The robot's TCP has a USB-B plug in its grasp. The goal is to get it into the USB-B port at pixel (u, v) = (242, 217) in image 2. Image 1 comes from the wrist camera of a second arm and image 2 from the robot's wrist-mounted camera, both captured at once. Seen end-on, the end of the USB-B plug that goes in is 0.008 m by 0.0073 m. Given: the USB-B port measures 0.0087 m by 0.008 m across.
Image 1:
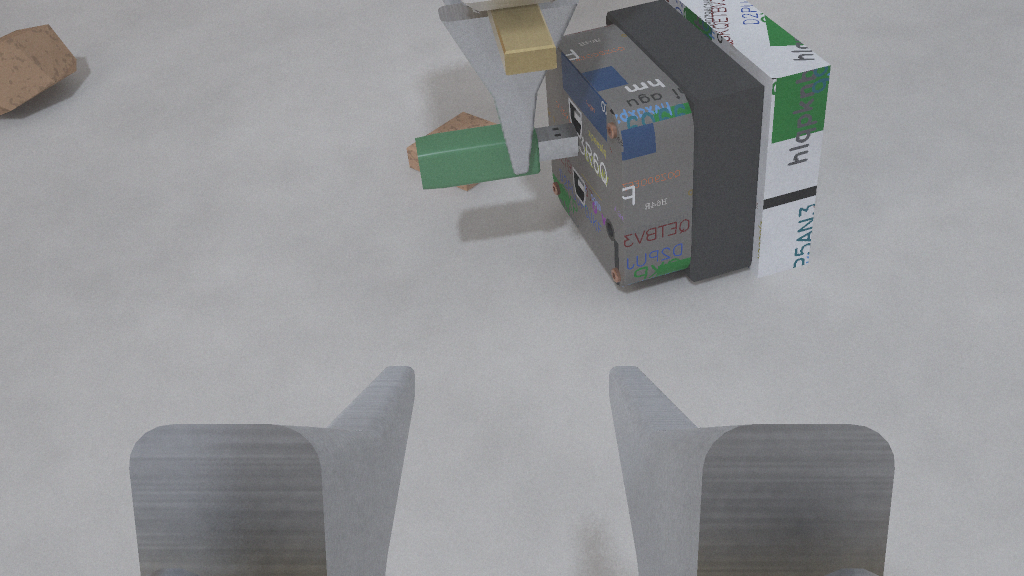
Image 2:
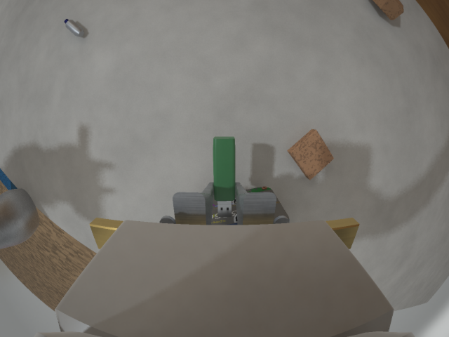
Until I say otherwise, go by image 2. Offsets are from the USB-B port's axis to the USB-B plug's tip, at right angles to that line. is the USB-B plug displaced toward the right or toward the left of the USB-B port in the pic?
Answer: toward the left

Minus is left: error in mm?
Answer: -10 mm

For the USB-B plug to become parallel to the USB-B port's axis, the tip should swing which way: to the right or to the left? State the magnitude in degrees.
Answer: 10° right

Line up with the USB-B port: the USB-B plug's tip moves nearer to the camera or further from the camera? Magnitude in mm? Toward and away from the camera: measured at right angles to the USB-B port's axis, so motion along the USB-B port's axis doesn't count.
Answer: 1 mm nearer
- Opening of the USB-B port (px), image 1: [575, 119]
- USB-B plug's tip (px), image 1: [576, 140]
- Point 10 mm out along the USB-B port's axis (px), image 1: [544, 127]
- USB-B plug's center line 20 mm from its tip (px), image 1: [508, 150]
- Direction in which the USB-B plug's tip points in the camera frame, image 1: [0.99, -0.16, 0.07]
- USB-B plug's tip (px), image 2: [224, 214]
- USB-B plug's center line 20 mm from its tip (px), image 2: [224, 183]
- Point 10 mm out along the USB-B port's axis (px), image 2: [240, 203]
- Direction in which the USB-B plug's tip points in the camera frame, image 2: [0.01, 0.96, 0.27]
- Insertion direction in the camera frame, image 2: [0.18, 0.95, 0.26]
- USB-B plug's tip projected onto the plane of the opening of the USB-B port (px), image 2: [225, 219]
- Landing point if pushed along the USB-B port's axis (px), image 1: [588, 137]

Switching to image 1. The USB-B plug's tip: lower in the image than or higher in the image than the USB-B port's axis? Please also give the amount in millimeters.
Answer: 6 mm lower

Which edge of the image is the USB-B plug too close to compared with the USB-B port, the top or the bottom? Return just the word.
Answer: bottom
